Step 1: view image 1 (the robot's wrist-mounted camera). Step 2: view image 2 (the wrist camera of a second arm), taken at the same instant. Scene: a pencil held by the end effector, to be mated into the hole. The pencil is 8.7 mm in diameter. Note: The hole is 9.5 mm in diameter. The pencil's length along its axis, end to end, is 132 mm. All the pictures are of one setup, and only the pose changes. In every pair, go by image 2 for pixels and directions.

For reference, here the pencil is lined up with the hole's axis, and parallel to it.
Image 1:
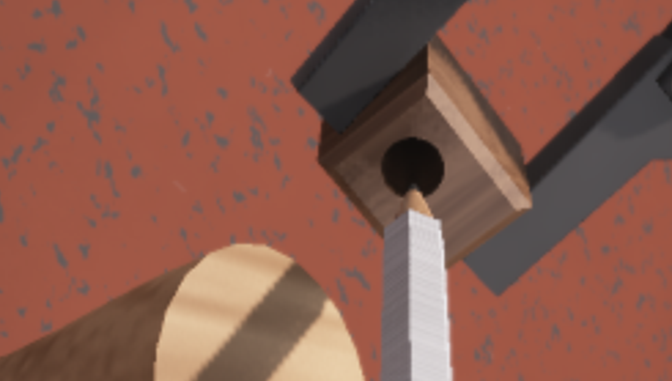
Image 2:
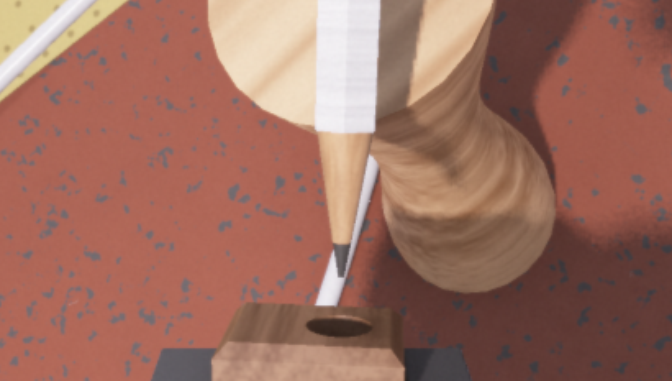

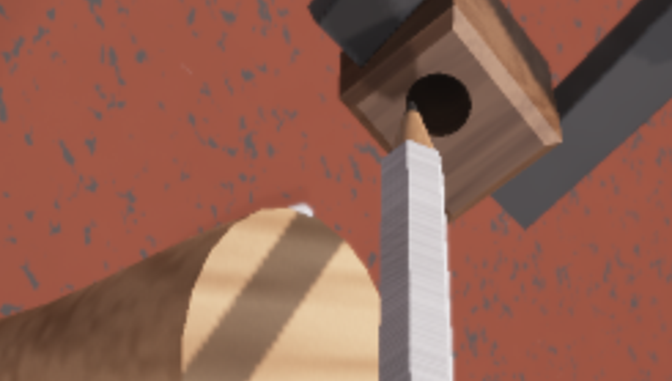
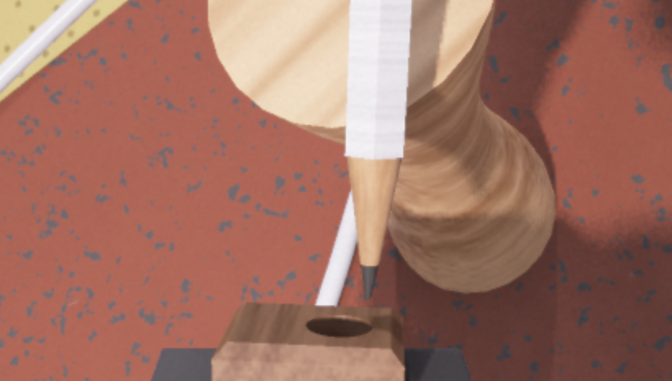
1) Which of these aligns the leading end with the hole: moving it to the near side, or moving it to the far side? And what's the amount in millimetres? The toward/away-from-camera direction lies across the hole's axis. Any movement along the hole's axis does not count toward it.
near side, 2 mm
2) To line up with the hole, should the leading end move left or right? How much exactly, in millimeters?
left, 4 mm
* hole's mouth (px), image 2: (339, 325)
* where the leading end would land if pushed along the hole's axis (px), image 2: (367, 322)

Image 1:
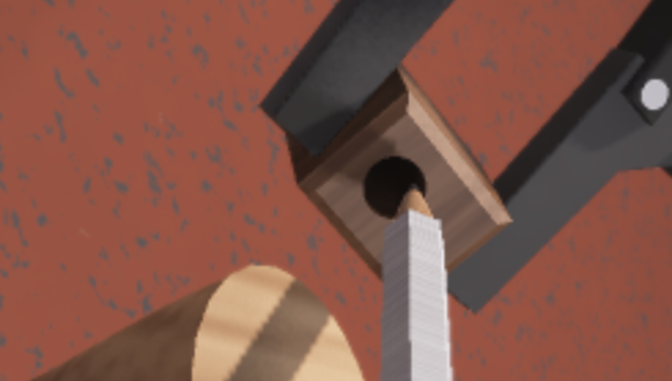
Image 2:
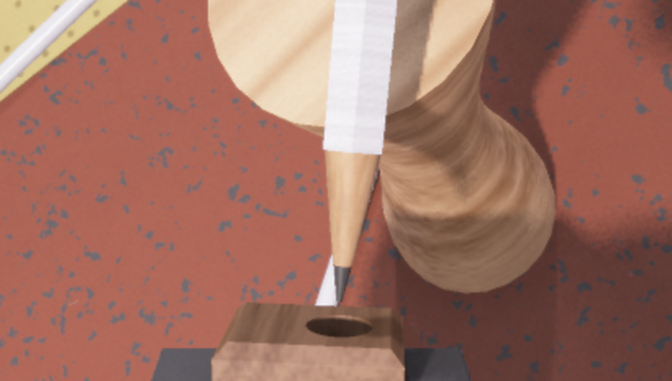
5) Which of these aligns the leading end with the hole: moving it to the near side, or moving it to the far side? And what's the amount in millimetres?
far side, 3 mm
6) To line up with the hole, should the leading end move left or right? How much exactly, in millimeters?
0 mm
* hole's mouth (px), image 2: (339, 325)
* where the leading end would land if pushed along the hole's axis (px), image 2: (338, 332)
